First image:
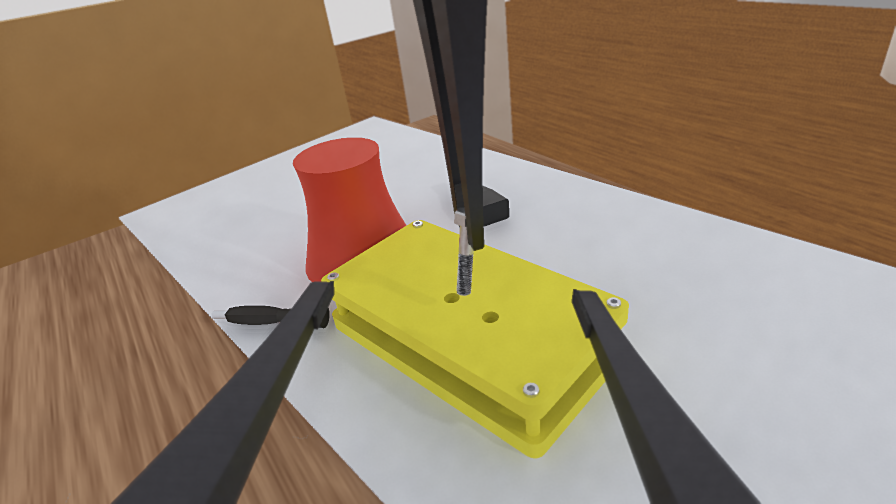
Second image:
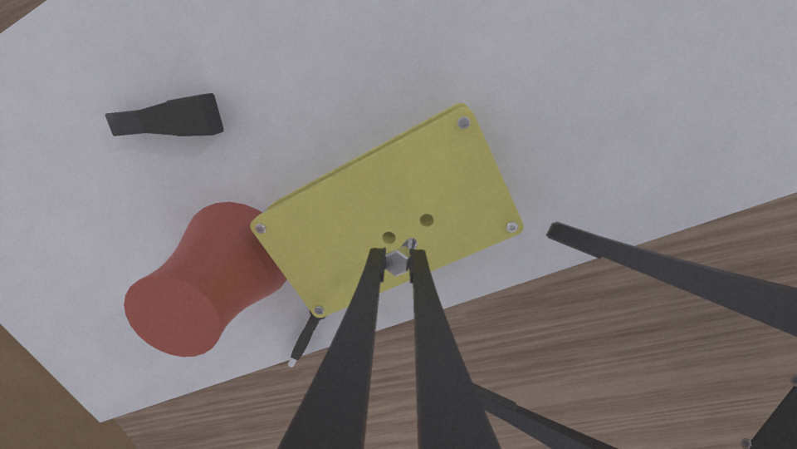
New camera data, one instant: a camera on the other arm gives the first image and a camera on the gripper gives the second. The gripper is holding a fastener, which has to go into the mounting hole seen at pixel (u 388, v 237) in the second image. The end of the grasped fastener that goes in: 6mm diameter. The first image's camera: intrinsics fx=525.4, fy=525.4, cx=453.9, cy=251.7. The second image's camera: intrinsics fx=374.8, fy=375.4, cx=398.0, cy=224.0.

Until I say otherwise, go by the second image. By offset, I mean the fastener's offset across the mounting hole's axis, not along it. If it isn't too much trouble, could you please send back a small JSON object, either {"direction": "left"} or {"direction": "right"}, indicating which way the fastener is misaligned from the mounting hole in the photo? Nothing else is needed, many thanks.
{"direction": "right"}
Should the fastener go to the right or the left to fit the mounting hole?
It should go to the left.
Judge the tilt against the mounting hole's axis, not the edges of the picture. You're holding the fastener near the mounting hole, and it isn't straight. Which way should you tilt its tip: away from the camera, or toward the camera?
toward
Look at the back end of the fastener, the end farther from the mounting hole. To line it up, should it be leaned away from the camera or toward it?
Away
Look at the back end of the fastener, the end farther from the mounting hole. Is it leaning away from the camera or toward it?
Toward it
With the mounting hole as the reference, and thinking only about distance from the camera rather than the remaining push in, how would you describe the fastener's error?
Closer to the camera than the target
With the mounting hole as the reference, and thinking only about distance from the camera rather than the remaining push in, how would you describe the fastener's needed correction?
Further from the camera
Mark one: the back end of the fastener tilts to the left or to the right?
left
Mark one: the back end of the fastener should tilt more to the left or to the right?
right
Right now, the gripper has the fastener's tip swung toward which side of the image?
Right
